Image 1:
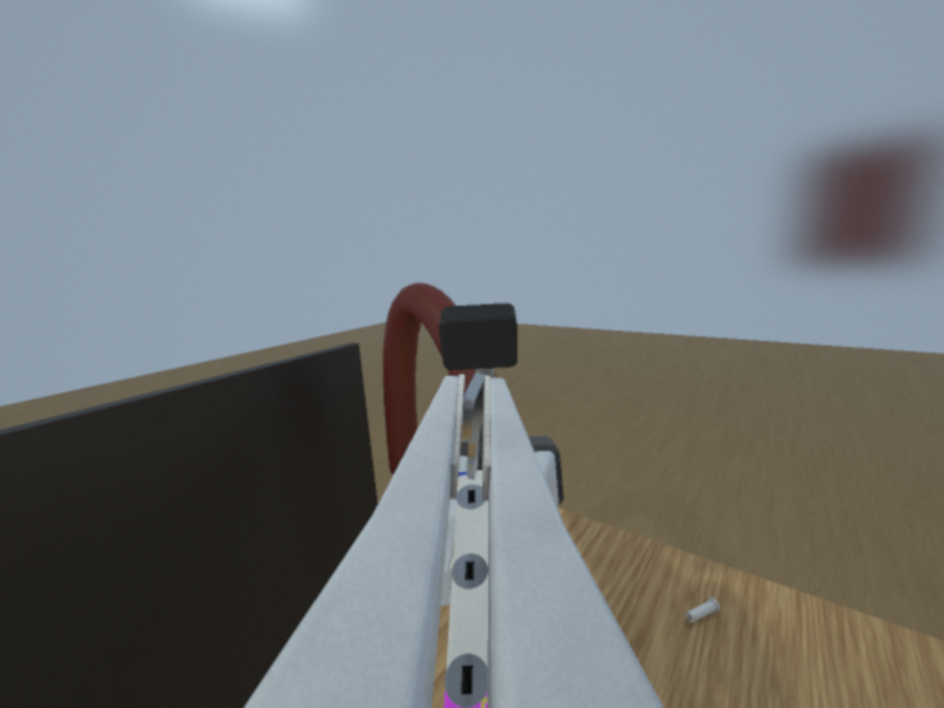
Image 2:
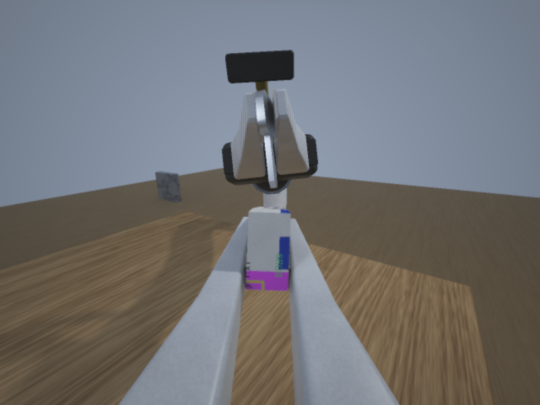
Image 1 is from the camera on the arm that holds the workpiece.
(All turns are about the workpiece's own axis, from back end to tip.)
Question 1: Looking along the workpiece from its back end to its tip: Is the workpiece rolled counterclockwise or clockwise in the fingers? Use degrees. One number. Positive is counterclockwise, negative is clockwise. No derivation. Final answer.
-14
